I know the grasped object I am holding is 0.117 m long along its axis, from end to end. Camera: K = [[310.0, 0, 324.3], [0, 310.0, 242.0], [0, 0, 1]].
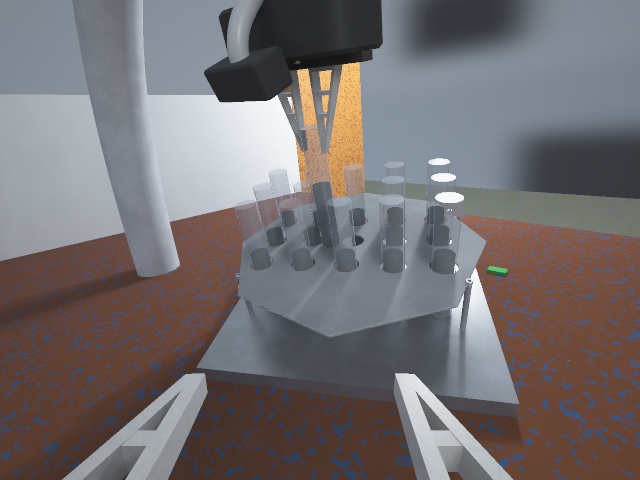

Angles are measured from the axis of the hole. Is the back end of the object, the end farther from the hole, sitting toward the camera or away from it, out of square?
Away from it
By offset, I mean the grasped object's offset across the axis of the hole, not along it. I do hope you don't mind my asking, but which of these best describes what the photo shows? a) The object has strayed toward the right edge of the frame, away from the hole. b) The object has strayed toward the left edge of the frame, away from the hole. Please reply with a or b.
b
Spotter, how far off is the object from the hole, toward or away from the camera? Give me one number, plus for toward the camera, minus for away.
+3.8 mm
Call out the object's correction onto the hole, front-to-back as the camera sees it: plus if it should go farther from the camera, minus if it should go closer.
+3.8 mm
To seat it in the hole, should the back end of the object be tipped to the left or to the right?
right
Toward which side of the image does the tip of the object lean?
Right
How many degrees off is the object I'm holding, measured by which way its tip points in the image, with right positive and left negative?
2°
